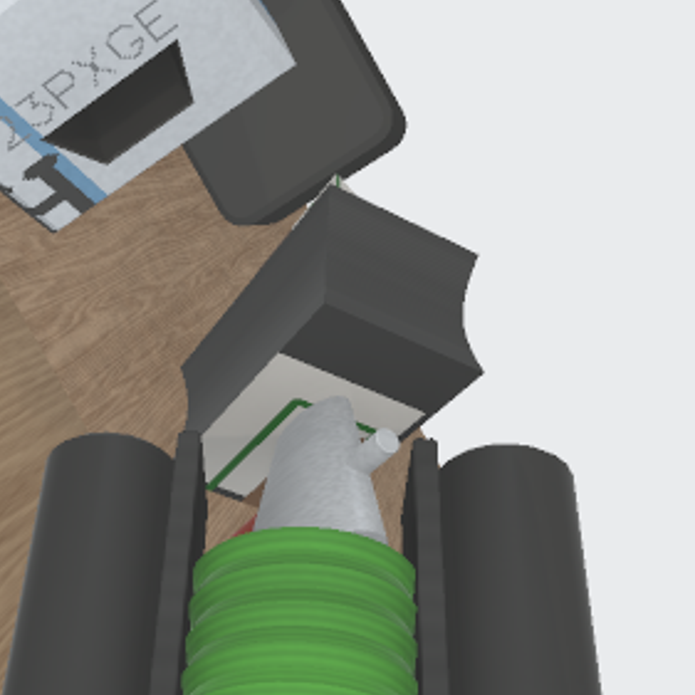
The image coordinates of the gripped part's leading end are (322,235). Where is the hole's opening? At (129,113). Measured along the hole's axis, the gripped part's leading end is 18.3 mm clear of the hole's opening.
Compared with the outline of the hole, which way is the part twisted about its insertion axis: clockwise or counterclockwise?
It's twisted counterclockwise.

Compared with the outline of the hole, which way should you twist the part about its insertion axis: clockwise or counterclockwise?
Twist it clockwise.

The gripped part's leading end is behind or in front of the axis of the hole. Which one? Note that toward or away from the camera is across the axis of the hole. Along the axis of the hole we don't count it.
behind

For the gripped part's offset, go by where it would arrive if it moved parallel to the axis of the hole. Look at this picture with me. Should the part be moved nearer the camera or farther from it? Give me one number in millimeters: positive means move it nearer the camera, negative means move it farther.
+6 mm

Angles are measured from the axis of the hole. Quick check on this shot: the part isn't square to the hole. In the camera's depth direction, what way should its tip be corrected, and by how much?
Toward the camera, 9°

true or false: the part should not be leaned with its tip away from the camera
true

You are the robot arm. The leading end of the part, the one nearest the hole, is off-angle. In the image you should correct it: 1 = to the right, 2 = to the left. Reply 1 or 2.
2

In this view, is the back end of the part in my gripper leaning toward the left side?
Yes

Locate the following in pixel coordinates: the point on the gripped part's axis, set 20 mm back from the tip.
(313,404)

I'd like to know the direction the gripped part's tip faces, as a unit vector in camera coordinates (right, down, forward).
[0.09, -0.83, 0.55]

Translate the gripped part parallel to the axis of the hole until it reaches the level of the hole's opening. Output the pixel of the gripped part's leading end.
(263,106)

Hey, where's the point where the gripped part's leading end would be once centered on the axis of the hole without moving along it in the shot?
(179,248)

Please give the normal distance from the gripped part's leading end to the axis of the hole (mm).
14
